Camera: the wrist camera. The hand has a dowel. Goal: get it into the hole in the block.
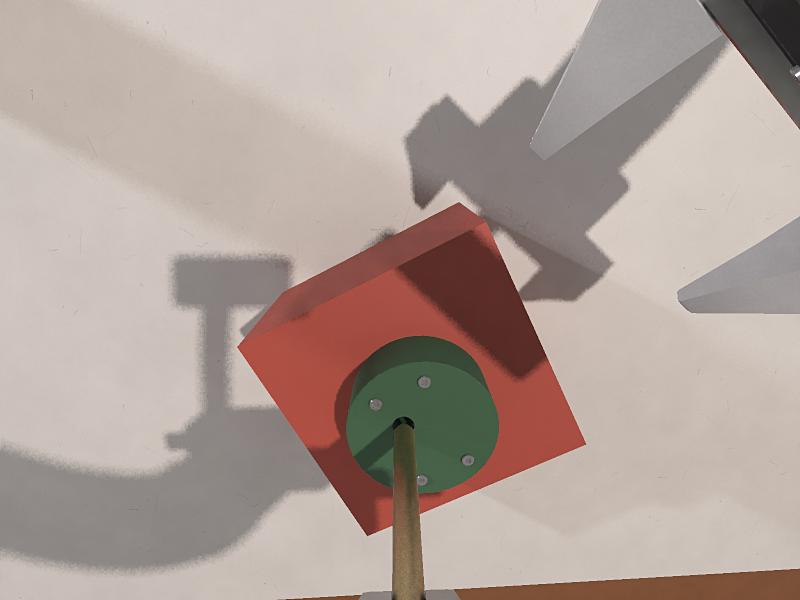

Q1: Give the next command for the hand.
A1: It's lined up and straight, so guide it straight in.

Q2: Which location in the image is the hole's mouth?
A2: (403, 426)

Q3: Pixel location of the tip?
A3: (403, 426)

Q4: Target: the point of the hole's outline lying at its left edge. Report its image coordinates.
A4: (392, 426)

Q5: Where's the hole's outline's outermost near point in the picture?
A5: (403, 416)

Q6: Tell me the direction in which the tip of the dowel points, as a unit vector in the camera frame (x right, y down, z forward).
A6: [-0.02, -0.30, 0.95]

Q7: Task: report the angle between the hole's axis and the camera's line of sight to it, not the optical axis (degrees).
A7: 34

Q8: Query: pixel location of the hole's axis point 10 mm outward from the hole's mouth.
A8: (403, 442)

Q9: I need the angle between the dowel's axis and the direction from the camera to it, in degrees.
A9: 34

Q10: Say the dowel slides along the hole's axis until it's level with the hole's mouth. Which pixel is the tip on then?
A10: (403, 426)
